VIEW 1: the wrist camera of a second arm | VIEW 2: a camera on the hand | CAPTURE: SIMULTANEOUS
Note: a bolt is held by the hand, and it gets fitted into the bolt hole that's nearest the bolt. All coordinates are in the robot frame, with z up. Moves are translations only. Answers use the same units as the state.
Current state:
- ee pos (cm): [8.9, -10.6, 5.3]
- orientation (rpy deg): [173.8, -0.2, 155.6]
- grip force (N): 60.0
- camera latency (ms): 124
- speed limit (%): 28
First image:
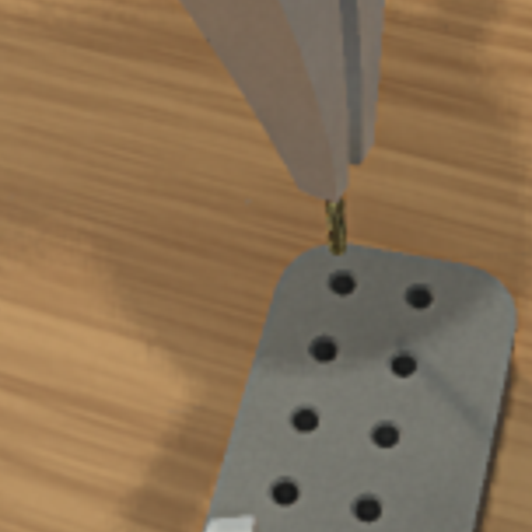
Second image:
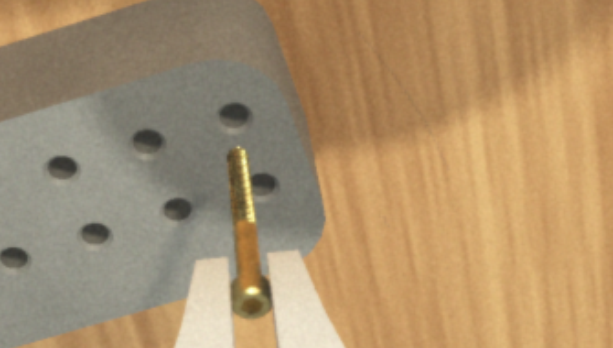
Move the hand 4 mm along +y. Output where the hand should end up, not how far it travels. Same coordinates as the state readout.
[8.9, -10.2, 5.3]

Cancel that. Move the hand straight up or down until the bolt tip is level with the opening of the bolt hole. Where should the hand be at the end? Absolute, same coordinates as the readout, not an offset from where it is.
[8.9, -10.6, 4.3]
